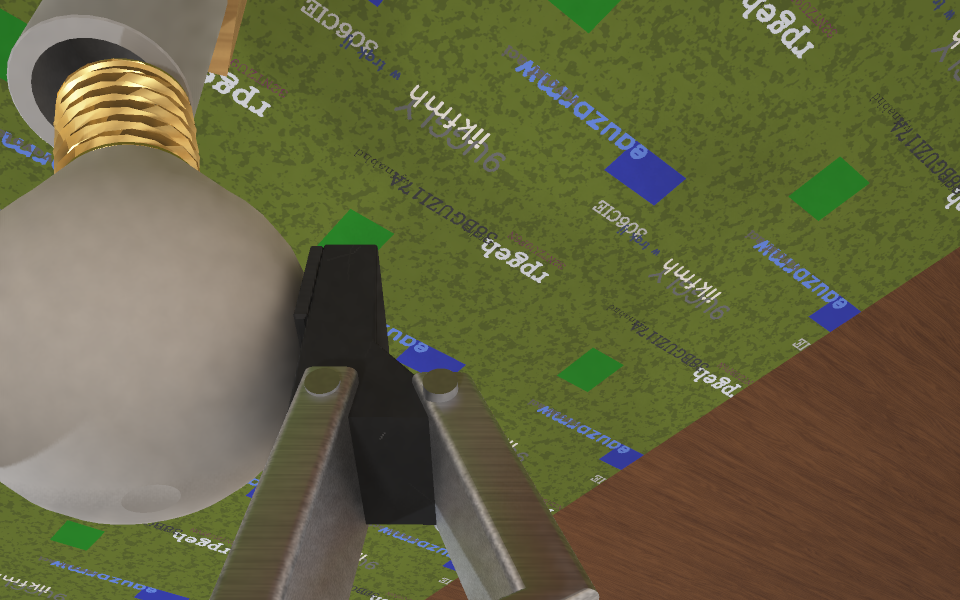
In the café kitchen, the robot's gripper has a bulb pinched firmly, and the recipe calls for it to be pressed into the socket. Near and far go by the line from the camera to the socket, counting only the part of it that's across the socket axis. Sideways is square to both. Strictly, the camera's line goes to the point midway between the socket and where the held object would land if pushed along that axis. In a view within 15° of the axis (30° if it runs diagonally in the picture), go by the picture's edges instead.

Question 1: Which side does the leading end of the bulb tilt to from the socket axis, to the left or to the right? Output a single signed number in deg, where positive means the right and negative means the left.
-15
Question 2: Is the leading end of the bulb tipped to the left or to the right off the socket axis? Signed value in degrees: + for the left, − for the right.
15
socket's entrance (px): (102, 98)
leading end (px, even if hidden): (125, 108)
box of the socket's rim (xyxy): [31, 38, 170, 152]
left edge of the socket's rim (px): (33, 67)
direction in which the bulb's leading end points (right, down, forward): [-0.27, -0.77, 0.58]
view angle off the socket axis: 36°
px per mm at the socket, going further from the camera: 4.0
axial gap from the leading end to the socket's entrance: 4.1 mm
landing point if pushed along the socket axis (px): (129, 97)
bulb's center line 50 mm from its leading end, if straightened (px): (57, 279)
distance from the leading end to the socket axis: 5.5 mm
